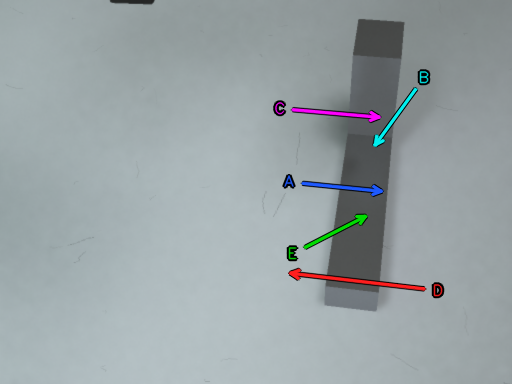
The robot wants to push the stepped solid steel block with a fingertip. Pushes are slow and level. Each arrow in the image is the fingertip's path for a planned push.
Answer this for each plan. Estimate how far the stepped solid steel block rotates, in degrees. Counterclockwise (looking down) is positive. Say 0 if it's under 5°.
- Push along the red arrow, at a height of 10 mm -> -26
